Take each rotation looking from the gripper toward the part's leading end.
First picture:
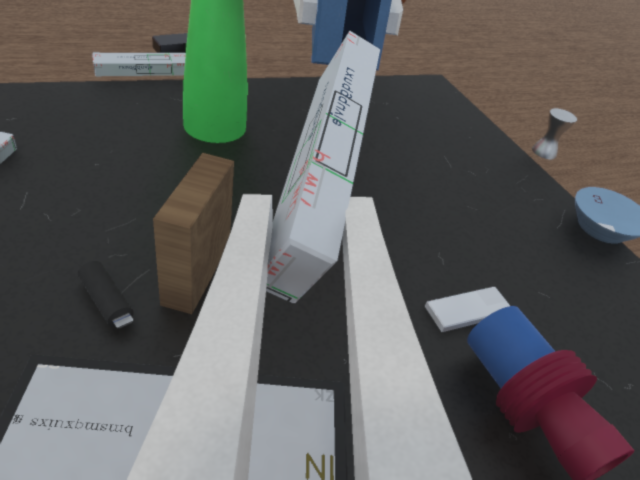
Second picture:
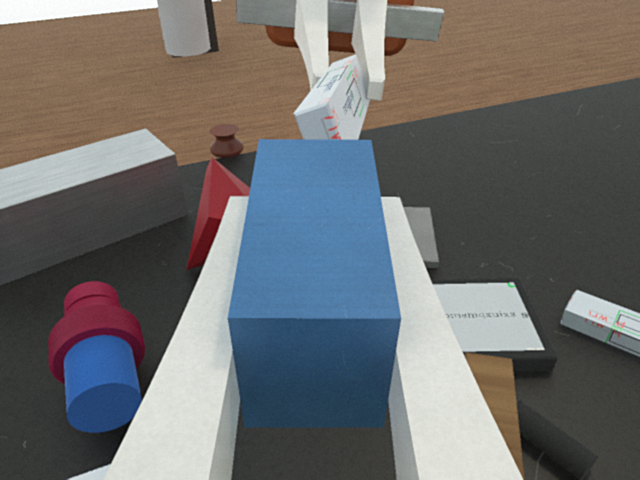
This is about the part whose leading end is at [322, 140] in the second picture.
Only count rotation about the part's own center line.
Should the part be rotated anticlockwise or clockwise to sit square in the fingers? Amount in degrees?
26° anticlockwise
